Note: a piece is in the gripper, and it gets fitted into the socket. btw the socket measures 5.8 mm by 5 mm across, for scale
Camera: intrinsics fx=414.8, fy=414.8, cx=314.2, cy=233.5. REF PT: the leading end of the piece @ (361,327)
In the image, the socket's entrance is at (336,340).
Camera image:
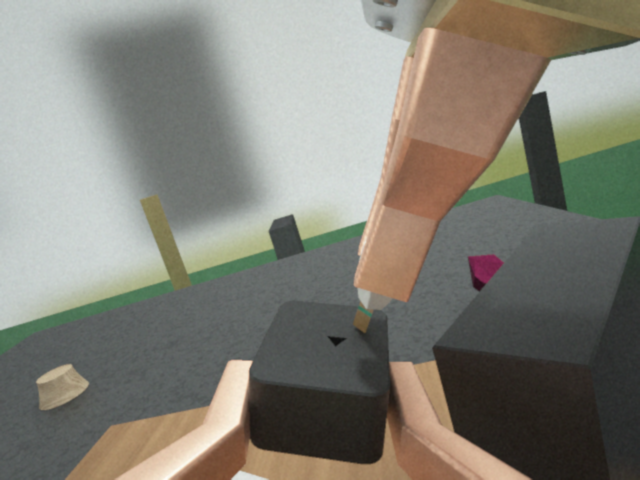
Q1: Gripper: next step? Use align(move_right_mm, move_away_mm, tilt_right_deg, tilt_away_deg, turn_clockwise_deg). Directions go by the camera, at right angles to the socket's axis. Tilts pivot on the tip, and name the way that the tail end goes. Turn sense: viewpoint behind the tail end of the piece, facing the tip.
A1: align(-6.8, -7.0, -13, 2, 25)
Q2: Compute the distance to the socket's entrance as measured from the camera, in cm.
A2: 11.7 cm
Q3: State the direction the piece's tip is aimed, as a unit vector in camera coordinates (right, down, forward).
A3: [-0.24, 0.91, 0.35]
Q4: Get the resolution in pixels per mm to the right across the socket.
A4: 3.7
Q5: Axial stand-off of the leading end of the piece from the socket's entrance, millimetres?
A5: 0.4 mm
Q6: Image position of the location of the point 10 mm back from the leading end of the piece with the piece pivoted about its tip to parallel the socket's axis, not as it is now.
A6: (363,296)
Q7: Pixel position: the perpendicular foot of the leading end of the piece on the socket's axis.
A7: (336,338)
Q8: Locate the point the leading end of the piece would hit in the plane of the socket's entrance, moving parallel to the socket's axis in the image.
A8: (361,329)
